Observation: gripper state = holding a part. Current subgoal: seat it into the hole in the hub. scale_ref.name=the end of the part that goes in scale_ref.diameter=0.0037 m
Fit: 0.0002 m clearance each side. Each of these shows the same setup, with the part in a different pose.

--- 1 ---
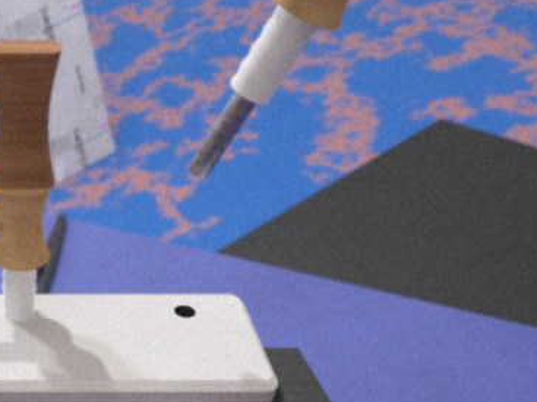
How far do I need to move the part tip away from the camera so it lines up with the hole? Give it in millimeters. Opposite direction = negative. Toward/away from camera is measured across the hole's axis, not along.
2.5
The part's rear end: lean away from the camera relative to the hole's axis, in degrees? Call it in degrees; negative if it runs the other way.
-4
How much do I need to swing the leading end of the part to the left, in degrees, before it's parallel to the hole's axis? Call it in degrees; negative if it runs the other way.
-21
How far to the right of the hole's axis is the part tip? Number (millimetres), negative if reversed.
-2.5

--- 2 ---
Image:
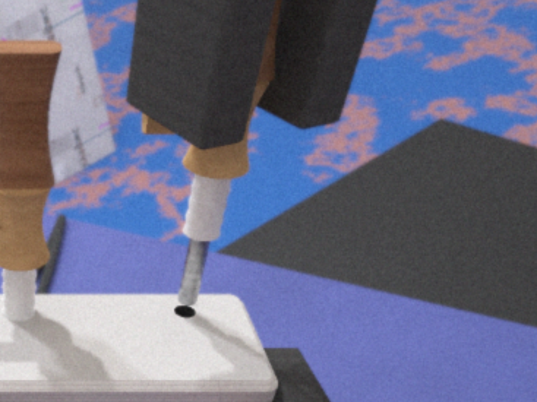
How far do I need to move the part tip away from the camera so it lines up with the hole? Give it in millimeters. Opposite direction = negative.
0.0
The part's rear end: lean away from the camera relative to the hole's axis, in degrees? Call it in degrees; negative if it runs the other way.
0
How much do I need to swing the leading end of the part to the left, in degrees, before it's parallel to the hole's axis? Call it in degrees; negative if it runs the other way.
0
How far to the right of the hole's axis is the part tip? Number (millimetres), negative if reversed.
0.0

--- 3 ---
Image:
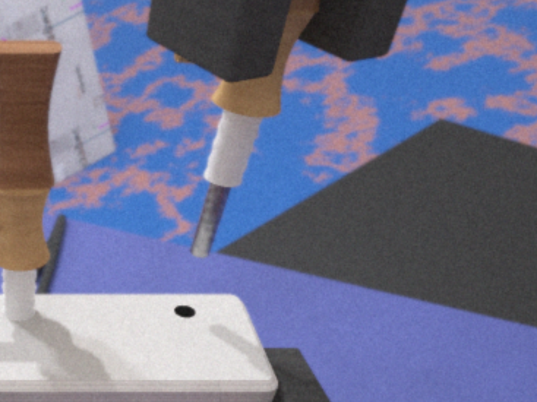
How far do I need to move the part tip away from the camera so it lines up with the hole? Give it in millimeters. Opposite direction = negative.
-1.7
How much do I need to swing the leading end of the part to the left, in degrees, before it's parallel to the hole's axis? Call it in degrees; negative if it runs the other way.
-5
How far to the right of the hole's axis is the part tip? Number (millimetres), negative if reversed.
0.4

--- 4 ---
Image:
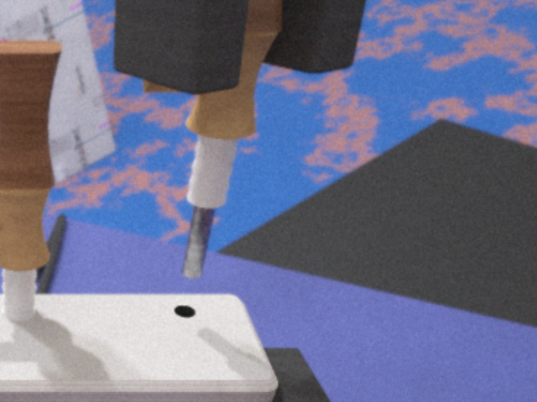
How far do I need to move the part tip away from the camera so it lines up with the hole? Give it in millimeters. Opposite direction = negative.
1.4
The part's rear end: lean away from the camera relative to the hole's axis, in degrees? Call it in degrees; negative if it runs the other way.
0
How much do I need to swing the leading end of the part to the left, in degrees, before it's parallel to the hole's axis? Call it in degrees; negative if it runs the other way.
1
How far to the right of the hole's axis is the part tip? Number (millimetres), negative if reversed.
-0.2

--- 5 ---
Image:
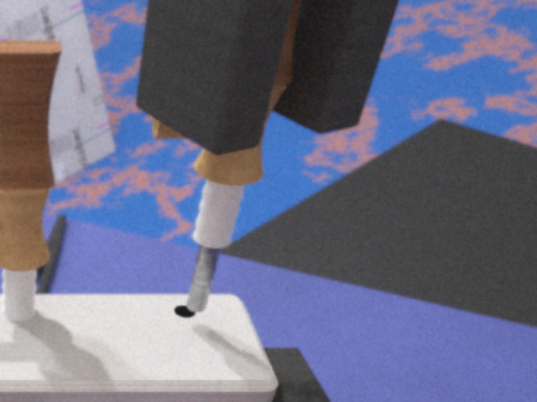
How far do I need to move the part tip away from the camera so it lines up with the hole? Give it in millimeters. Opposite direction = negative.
3.1
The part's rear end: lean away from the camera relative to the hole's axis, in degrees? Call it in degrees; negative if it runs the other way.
-1
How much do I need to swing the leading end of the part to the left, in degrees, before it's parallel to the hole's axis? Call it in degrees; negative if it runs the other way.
-1
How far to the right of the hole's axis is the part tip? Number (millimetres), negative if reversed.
1.8

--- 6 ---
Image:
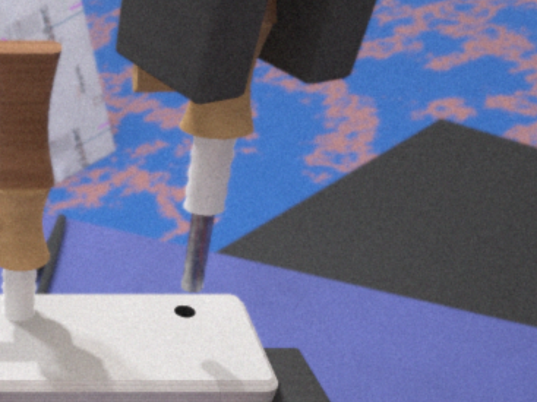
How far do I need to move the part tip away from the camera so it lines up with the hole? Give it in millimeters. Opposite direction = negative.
9.5
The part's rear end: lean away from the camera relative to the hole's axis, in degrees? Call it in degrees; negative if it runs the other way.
4
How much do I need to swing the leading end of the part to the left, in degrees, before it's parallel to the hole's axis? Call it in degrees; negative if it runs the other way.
3

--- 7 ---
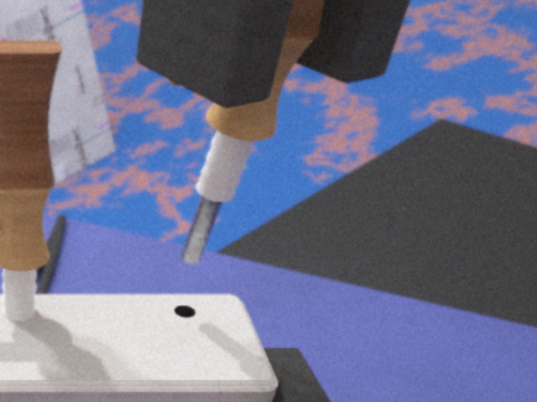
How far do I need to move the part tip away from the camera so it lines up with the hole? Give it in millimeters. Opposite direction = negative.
-1.1
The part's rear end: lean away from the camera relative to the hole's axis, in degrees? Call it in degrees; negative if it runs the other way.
-7
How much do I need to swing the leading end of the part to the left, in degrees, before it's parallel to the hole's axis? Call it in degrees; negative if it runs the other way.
-7
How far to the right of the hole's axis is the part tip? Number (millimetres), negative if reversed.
-1.0

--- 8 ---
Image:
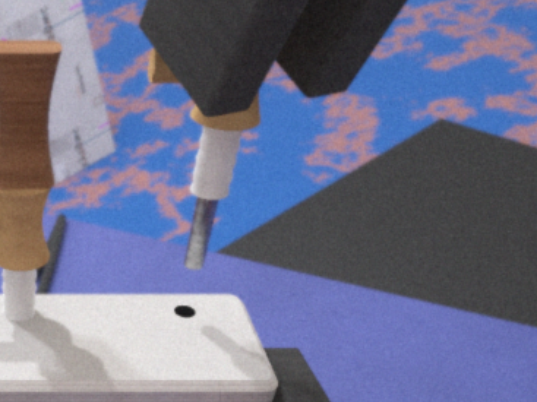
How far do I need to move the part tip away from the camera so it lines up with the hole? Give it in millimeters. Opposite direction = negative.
0.0
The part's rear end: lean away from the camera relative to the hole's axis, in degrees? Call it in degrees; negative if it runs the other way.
0
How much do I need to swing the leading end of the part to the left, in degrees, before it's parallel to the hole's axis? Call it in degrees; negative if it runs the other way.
0
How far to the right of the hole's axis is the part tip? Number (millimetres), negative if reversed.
-0.2
